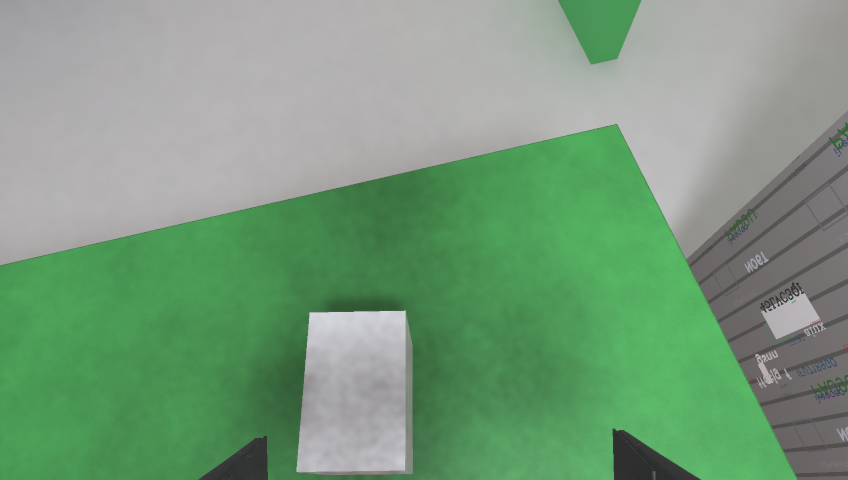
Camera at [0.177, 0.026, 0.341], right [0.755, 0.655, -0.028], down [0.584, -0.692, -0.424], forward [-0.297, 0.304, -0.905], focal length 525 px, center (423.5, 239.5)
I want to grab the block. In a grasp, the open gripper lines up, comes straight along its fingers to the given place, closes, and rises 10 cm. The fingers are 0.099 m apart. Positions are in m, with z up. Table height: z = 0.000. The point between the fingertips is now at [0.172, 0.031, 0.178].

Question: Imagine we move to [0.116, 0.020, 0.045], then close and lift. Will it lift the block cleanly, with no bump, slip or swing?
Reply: Yes.

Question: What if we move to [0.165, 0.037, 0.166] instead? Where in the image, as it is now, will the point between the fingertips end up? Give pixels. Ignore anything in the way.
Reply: [433, 431]

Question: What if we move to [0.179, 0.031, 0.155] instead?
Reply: [455, 479]

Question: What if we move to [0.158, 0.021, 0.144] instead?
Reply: [388, 459]
